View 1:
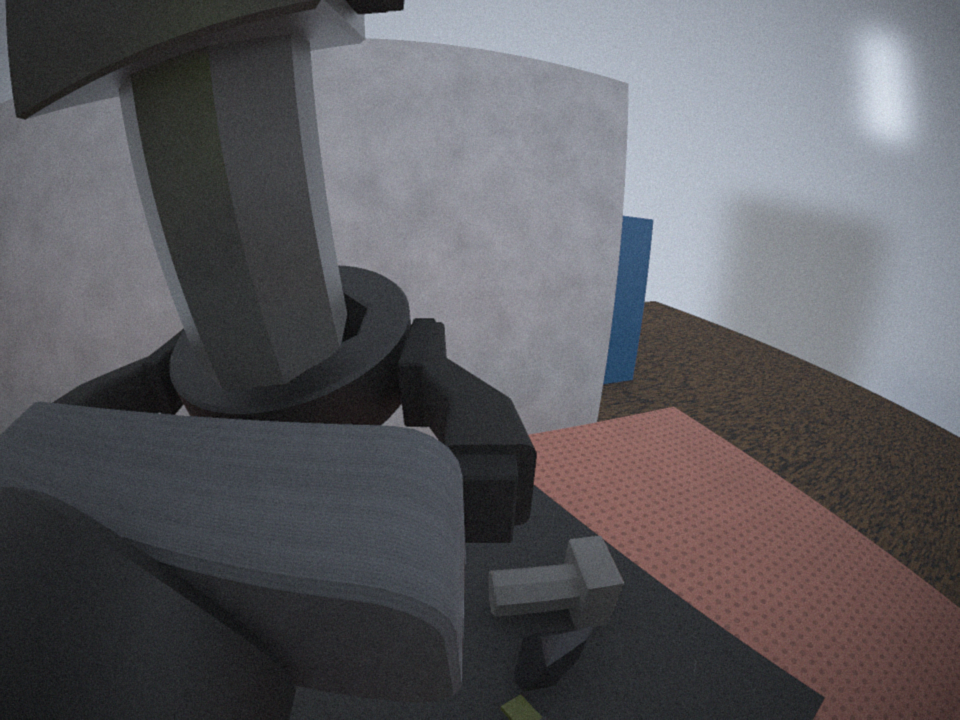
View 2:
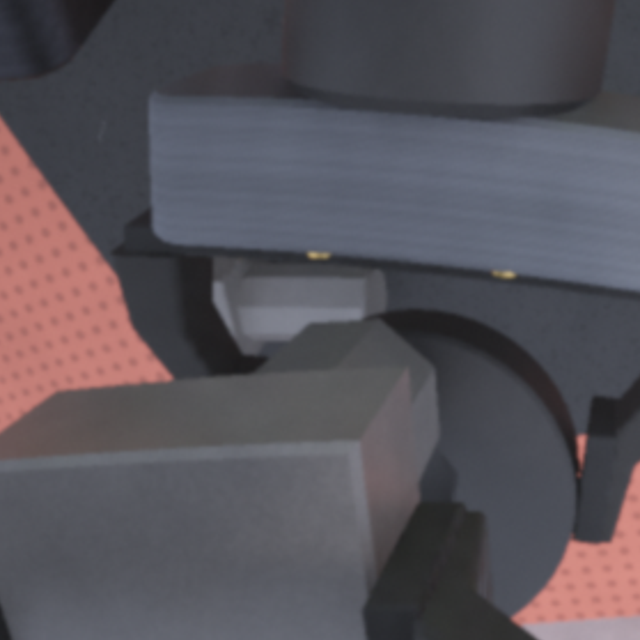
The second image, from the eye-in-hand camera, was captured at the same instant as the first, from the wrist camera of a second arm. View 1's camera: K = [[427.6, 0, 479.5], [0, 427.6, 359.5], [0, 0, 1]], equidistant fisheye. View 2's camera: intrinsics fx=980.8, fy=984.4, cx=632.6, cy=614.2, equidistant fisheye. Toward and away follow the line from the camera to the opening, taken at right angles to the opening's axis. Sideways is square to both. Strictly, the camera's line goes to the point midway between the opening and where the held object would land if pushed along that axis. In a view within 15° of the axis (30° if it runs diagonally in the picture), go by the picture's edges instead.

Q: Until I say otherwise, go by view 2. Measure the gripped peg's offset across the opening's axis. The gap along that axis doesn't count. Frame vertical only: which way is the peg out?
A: Toward the top
